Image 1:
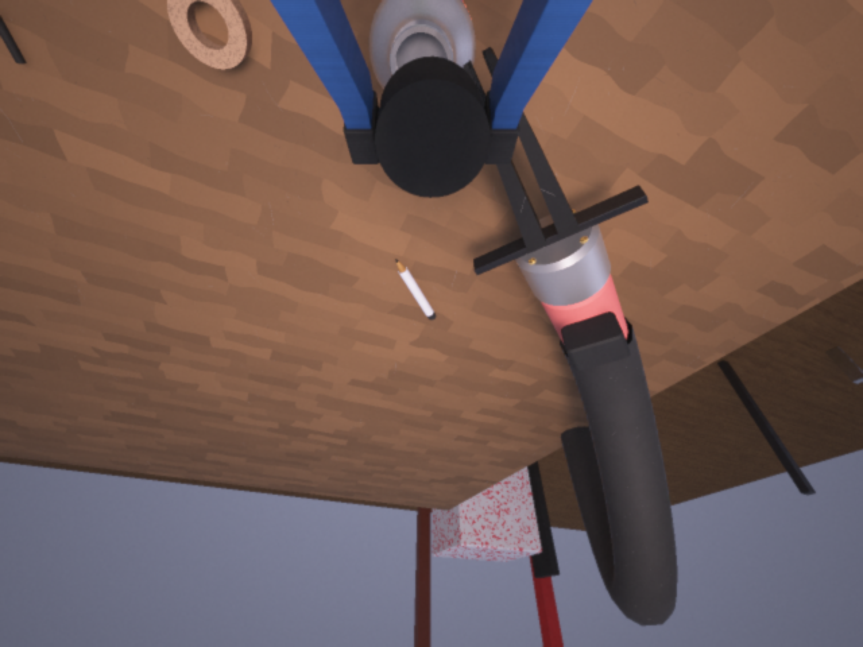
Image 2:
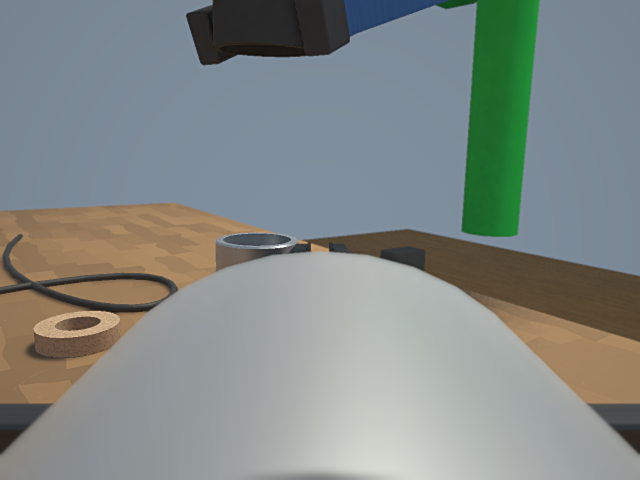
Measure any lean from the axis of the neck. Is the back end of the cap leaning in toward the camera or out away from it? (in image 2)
toward

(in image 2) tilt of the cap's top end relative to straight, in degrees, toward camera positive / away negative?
+3°

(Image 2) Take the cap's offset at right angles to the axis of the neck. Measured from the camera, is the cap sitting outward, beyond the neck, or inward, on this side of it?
Inward

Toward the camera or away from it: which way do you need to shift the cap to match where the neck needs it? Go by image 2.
Away

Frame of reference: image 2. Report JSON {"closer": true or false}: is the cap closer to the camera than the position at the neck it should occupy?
{"closer": true}

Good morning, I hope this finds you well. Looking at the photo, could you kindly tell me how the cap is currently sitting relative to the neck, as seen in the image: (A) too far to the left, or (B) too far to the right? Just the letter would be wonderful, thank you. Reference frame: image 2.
B

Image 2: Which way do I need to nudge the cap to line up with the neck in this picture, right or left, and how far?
Left, 3 mm
